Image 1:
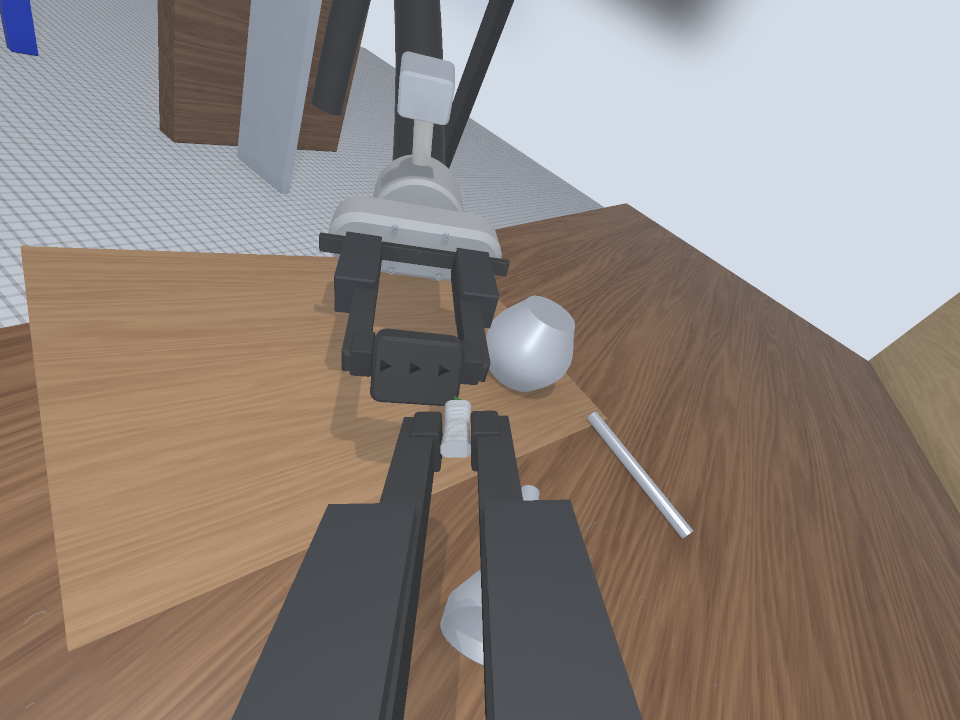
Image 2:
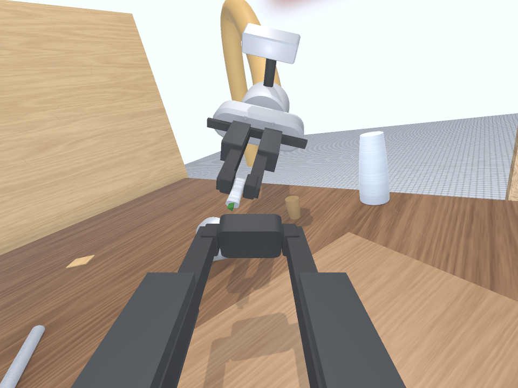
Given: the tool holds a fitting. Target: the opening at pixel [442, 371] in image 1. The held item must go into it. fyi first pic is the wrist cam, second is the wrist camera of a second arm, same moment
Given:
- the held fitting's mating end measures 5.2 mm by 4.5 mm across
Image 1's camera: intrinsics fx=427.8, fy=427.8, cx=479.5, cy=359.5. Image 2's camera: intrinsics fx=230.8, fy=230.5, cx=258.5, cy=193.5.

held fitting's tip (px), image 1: (458, 401)
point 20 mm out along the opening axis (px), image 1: (447, 386)
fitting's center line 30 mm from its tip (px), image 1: (456, 437)
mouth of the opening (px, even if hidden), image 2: (235, 224)
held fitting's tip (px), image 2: (230, 208)
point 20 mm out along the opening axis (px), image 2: (237, 204)
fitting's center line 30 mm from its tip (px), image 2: (238, 186)
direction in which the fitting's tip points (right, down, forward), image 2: [-0.15, 0.64, -0.75]
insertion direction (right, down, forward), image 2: [0.00, 0.70, -0.71]
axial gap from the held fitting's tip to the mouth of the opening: 21 mm
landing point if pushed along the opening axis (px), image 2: (228, 230)
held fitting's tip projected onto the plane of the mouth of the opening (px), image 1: (452, 384)
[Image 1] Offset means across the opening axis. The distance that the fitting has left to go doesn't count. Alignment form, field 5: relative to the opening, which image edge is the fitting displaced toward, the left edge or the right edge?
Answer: Right edge
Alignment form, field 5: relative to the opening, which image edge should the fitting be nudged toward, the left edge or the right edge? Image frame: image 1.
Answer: Left edge
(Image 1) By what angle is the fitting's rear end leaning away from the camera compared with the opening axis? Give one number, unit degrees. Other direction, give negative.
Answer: 1
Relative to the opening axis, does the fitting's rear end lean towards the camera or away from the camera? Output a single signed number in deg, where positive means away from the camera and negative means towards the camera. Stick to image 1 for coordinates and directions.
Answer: 1
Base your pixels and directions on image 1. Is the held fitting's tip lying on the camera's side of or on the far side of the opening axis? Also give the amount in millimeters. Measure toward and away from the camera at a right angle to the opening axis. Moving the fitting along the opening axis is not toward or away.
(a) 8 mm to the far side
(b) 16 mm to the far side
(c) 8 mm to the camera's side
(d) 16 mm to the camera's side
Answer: a
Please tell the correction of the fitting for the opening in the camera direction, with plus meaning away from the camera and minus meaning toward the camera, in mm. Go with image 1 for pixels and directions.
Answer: -8 mm
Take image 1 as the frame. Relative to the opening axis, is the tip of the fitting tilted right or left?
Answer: right
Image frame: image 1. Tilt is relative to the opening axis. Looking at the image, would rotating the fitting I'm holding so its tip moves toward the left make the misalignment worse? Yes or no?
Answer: No
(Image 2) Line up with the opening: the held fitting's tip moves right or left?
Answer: right
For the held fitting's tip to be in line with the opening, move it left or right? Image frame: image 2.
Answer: right
